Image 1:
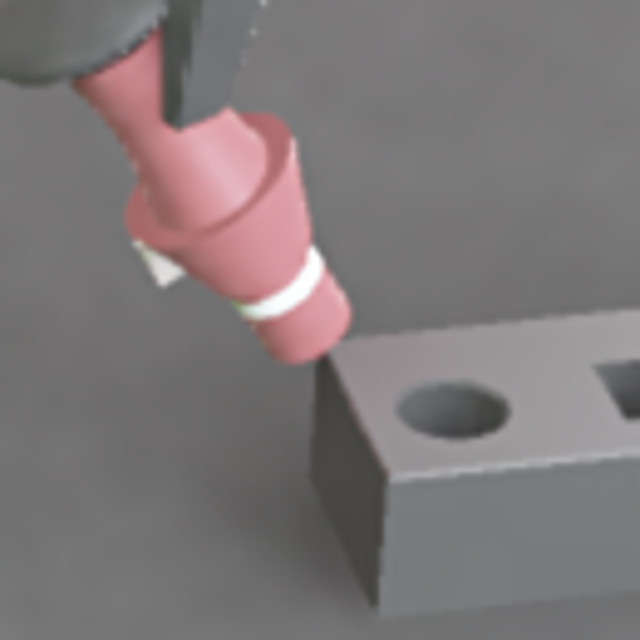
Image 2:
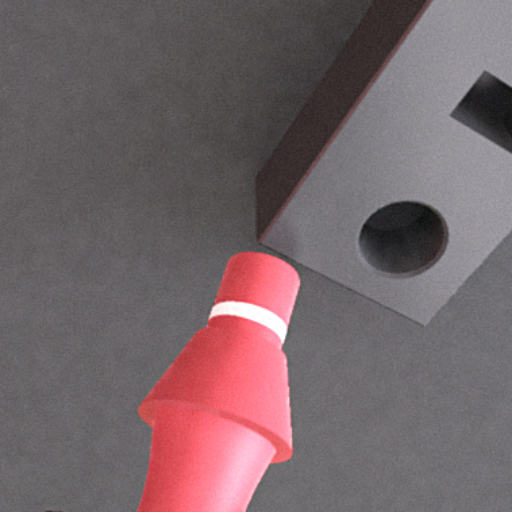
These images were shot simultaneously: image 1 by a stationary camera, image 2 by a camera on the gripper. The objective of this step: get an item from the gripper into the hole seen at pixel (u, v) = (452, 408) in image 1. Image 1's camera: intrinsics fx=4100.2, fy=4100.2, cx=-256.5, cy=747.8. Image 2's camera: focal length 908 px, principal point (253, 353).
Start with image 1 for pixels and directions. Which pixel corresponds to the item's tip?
(309, 331)
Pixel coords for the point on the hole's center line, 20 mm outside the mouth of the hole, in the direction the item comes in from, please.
(463, 286)
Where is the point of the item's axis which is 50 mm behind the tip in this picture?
(142, 83)
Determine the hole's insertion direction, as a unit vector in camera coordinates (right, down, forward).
[0.03, 0.80, 0.60]
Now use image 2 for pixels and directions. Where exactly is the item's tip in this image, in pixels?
(264, 271)
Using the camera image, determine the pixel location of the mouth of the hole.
(401, 240)
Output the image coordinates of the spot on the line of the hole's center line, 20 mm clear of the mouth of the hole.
(418, 308)
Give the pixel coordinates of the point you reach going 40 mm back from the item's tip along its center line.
(198, 484)
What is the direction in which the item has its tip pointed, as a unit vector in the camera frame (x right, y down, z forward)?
[0.27, -0.89, 0.37]
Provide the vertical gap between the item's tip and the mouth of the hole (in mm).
3 mm
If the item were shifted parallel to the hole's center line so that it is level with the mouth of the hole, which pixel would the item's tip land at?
(263, 260)
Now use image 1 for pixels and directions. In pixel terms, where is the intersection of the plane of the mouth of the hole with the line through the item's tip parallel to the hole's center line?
(308, 351)
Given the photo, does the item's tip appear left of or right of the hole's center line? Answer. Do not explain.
Left
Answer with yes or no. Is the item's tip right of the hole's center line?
No
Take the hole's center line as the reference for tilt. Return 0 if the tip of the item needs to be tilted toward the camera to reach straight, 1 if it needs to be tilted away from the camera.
0
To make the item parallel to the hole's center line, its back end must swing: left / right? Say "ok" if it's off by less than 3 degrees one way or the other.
Right
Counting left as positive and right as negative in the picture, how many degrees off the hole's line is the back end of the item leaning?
29.9°
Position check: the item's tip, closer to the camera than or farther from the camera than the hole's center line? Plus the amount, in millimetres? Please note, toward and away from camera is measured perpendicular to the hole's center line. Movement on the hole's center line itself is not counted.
Farther, 13 mm
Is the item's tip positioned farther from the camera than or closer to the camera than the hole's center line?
Farther
